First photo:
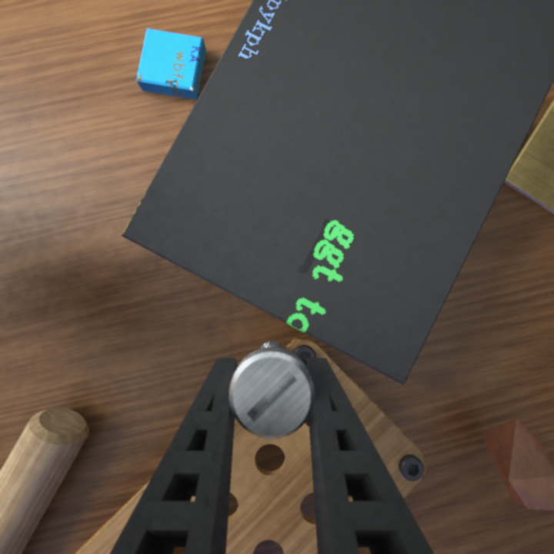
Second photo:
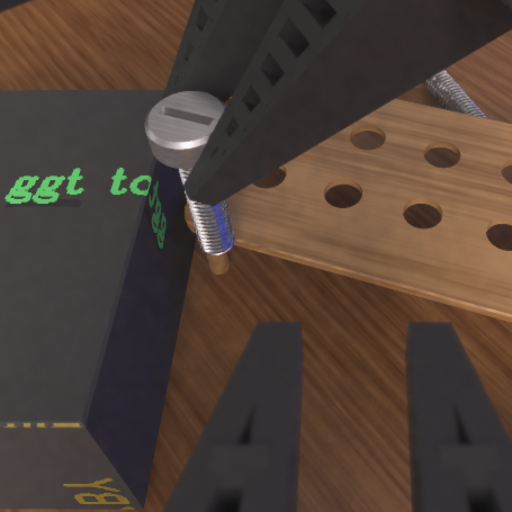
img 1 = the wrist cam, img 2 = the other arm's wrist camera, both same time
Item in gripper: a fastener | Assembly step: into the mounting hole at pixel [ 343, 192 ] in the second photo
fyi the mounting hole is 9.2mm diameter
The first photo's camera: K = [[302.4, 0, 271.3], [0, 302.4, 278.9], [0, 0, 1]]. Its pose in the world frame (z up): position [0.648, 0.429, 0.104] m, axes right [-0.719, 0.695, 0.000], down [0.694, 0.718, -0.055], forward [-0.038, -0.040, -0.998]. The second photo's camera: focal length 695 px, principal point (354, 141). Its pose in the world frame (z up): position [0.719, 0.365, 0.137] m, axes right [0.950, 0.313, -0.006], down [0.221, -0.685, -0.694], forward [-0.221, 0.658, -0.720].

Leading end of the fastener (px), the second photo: (217, 241)
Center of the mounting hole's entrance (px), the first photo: (270, 459)
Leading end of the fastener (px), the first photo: (271, 354)
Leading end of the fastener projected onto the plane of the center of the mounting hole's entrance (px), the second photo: (217, 242)
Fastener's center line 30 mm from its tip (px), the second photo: (194, 148)
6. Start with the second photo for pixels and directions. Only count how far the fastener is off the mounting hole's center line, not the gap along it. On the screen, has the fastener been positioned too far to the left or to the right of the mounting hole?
It has been positioned too far to the left.
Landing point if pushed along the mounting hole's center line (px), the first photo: (271, 353)
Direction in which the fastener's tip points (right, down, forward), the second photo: [0.01, 0.70, 0.72]
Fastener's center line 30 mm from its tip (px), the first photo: (271, 382)
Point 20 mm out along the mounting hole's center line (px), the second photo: (341, 133)
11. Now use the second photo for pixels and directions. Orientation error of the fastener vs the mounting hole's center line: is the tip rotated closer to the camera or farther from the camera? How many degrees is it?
0°
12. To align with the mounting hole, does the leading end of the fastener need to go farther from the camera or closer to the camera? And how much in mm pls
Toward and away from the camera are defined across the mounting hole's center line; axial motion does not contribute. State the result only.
Farther, 9 mm
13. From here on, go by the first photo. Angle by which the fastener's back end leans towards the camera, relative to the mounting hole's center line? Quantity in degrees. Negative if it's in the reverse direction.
0
